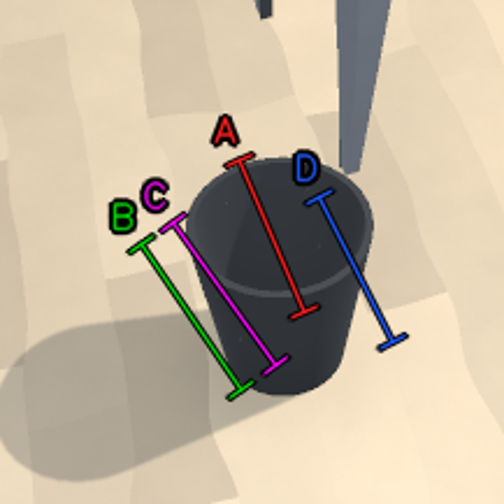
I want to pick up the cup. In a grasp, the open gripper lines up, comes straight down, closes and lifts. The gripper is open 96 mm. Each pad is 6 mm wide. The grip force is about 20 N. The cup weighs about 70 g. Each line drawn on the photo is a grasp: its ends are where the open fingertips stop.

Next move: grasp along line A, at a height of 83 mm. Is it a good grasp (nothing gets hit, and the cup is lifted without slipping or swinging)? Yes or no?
Yes
